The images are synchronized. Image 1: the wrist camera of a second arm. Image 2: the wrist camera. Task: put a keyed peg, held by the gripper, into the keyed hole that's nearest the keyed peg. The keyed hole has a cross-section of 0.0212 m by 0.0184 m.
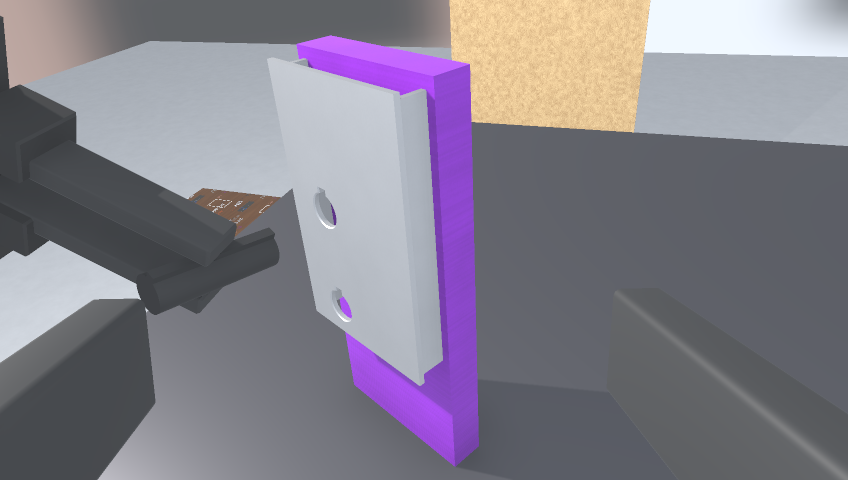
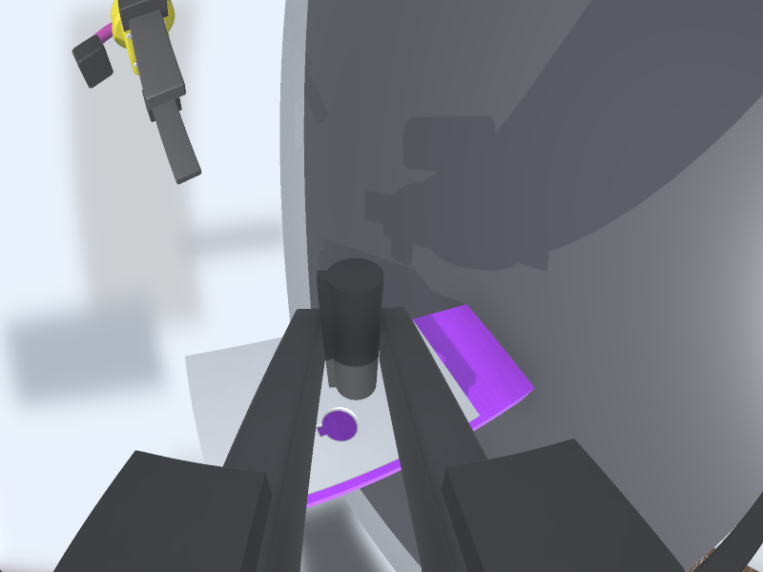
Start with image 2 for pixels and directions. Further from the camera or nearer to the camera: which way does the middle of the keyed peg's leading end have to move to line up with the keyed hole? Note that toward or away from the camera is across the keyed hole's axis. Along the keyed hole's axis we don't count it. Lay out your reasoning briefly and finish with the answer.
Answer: Image 2: tip at (356, 382), keyed hole at (340, 424)
Image 1: tip at (267, 248), keyed hole at (324, 210)
Let g be the gap along the axis, d the offset away from image 2's camera, and s the offset to the right in image 2
s ≈ 0.1 mm
In image 2 it looks 19.2 mm out along the axis: 0.41 g + 0.91 d = 19.2
In image 1 it looks 31.3 mm out along the axis: 0.89 g - 0.13 d + 0.44 s = 31.3
Solving: g = 35.8 mm, d = 5.0 mm
Answer: Nearer
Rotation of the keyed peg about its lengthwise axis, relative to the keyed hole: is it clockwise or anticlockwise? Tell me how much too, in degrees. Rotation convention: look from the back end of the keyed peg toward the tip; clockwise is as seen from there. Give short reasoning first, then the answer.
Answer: Across its tip, its midline runs from (332, 383) to (379, 382)
Matched to the keyed hole, that would run from (334, 391) to (376, 374)
So it's rolled about 24° clockwise
Answer: Clockwise, 24 degrees
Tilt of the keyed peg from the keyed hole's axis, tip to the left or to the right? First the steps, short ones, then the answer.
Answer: Tip at (356, 382)
50 mm back along its center line: (355, 294)
If it were straight, that would be at (385, 303)
The difference has a component of 31.3 px to the left
At about 3.16 px/mm, that's 31.3 / 3.16 = 9.9 mm
Its back end leans asin(9.9 / 50) = 11° that way, so its tip points to the right
Answer: Right
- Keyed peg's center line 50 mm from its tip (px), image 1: (167, 287)
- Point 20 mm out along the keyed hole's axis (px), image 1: (290, 226)
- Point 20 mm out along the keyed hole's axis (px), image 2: (346, 408)
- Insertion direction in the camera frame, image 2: [-0.22, 0.74, 0.64]
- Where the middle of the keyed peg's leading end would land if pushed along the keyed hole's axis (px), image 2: (343, 416)
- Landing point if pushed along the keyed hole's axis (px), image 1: (329, 219)
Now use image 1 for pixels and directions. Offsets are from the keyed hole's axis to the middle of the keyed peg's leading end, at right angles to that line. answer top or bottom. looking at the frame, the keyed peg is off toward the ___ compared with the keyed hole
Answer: bottom
